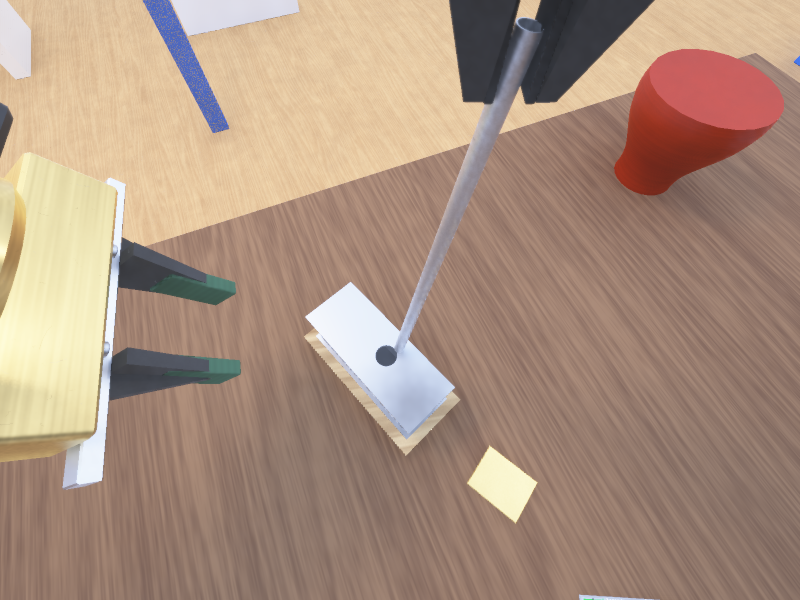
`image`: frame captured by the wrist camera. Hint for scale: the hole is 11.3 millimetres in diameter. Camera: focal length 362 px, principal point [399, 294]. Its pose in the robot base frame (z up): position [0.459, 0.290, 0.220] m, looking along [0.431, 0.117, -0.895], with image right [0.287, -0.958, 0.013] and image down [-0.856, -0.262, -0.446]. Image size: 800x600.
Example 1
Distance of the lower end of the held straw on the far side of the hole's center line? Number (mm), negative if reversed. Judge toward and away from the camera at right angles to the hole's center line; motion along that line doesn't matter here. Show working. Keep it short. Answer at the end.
Lower end at [399, 348], hole at [386, 355]
Gap along the axis ≈ 0.8 mm
Pushed straight in, it lands at [398, 349]
Its miss has a component of 6.5 px further from the camera
Scale that way ≈ 1.86 px/mm
Offset = 6.5 / 1.86 = 3.5 mm
Answer: +3.5
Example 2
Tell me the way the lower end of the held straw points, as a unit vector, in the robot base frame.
[-0.09, 0.11, -0.99]
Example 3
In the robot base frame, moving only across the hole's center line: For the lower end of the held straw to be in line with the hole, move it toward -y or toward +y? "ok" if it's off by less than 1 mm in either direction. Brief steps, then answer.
Move to the right ≈ -6.6 mm, along [0.30, -0.95, 0.00]
Move further from the camera ≈ -3.5 mm, along [0.95, 0.30, 0.00]
y: -6.6 × -0.95 + -3.5 × 0.3 = 5.2 mm
Answer: +y
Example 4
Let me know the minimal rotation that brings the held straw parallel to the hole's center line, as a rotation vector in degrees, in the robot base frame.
[-7, -5, 0]
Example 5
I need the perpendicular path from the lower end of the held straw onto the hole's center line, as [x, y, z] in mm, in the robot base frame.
[-5.3, 5.3, 0.0]
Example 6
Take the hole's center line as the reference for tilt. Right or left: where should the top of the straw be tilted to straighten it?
left
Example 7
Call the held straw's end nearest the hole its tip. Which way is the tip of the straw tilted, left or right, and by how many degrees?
Left, 8 degrees
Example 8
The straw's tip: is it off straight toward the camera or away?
Toward, by 3°.
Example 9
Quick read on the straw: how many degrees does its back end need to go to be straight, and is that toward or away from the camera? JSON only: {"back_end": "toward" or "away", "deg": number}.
{"back_end": "toward", "deg": 3}
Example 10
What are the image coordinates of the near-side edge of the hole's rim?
[386, 366]
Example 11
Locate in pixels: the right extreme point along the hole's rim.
[397, 355]
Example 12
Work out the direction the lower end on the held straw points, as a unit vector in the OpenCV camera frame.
[-0.15, 0.49, 0.86]
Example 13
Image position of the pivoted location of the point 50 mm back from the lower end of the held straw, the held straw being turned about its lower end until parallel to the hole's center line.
[400, 309]
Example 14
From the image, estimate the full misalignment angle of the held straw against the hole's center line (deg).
8°
